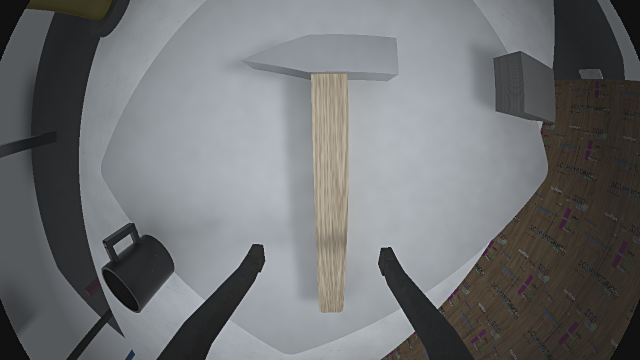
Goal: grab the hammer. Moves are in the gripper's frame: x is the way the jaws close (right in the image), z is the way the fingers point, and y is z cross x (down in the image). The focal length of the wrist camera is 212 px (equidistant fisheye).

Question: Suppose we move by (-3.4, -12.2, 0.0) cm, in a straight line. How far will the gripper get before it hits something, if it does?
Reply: All the way
